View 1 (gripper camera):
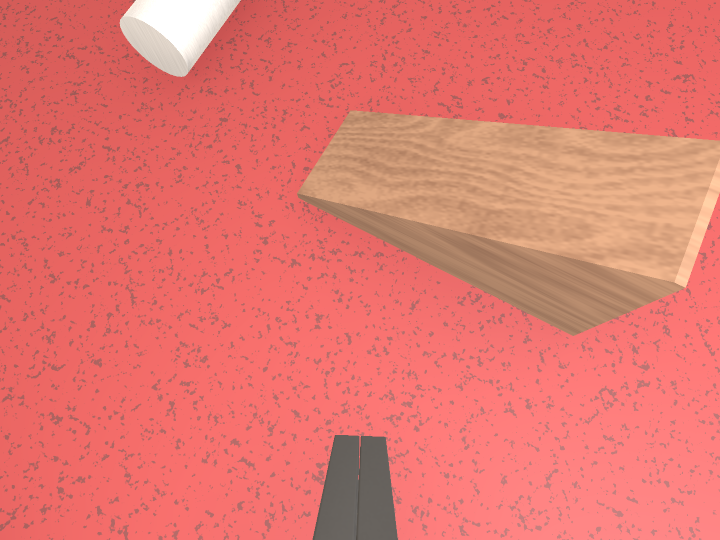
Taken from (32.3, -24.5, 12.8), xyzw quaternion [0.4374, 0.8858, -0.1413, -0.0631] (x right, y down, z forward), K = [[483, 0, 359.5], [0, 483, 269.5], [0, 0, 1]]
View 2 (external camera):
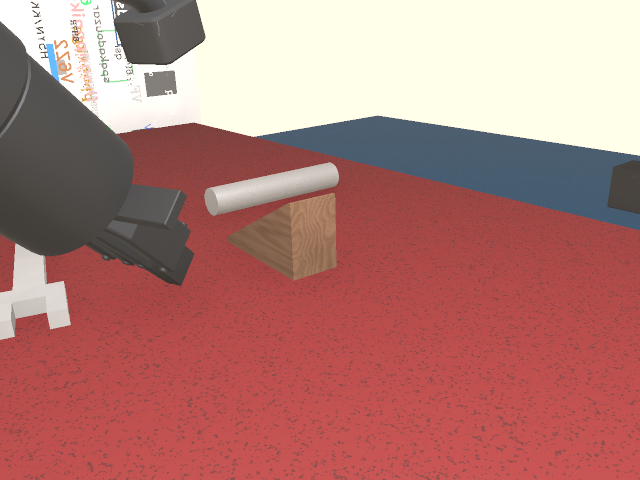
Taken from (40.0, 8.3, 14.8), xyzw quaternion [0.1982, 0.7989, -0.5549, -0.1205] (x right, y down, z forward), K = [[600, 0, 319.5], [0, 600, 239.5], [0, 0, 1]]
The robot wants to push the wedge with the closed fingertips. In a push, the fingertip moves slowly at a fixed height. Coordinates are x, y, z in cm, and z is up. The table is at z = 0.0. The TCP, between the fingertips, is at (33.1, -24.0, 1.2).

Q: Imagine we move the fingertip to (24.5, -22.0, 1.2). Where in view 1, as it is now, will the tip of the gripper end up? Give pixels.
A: (624, 233)

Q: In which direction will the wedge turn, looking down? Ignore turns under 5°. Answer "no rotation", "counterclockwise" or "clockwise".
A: counterclockwise
